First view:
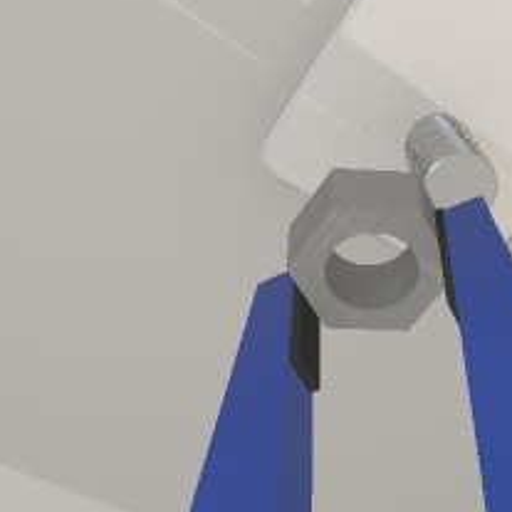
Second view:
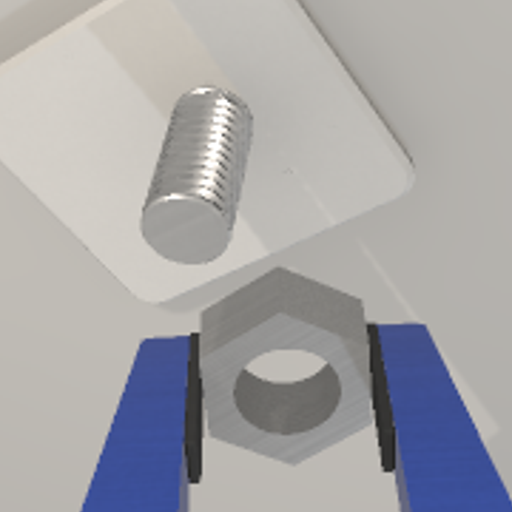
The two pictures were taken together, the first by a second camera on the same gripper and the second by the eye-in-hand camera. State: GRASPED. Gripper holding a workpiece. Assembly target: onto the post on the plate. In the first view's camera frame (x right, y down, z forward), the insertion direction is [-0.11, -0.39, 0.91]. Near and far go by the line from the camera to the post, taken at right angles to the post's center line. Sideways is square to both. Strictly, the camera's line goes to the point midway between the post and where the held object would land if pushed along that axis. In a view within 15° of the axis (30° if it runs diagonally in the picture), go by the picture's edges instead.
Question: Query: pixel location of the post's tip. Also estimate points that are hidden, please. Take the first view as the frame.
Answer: [461, 189]

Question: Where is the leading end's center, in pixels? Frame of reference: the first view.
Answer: [369, 228]

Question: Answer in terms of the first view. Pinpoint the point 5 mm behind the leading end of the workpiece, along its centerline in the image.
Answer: [371, 253]

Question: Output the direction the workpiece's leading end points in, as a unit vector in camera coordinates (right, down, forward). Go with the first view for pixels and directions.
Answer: [-0.05, -0.60, 0.80]

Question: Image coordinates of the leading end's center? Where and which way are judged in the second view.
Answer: [284, 342]

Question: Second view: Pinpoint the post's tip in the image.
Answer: [184, 232]

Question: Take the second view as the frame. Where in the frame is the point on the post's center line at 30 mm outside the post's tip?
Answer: [128, 452]

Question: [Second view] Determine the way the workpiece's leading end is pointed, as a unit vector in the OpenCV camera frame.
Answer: [-0.05, -0.60, 0.80]

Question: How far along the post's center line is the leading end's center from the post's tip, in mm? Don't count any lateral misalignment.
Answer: 11.1 mm

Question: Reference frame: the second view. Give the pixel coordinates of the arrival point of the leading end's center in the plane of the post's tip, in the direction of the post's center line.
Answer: [295, 269]

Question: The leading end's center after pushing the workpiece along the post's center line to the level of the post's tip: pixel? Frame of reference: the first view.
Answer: [362, 198]

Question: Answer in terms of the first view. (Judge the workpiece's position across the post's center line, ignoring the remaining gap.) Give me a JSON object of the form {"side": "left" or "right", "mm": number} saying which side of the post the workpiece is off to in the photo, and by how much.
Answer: {"side": "left", "mm": 11.9}

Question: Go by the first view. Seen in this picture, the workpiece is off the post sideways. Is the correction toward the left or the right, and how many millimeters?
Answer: Toward the right, 11.9 mm

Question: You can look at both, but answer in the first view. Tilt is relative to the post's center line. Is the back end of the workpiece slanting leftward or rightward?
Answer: It slants leftward.

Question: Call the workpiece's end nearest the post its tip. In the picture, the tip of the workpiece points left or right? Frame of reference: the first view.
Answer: right

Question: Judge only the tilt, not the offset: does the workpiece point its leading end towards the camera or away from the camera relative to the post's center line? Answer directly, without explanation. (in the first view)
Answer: Towards

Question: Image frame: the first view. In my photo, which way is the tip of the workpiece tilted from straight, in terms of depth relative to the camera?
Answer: Toward the camera
